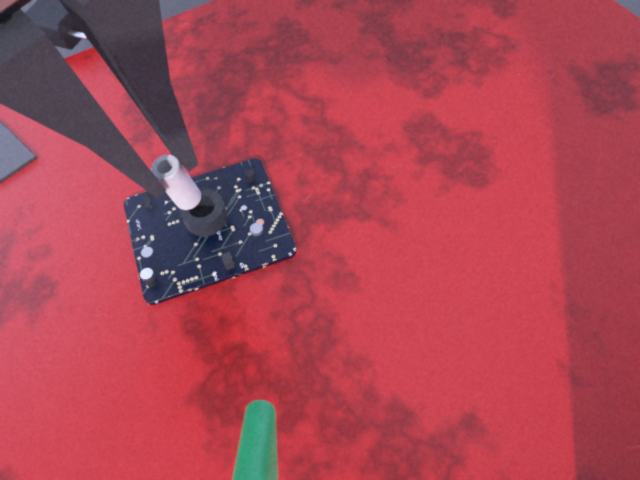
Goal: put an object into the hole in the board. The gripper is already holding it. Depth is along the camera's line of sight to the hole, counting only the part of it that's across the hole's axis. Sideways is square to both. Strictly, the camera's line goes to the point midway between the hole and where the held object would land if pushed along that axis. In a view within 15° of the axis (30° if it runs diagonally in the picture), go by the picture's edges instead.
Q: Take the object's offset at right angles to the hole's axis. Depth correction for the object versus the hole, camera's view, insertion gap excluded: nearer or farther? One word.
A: farther
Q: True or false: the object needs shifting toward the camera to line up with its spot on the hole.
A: False
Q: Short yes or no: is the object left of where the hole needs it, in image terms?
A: Yes
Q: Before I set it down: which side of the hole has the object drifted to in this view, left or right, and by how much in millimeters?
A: Left, 4.8 millimeters
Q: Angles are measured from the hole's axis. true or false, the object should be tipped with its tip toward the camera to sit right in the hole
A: true
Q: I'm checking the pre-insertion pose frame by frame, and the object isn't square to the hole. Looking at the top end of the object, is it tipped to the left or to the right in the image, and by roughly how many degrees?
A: To the left, about 7.9°
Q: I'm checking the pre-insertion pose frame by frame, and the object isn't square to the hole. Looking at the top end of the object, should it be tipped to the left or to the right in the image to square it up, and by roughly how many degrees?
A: To the right, about 7.9°
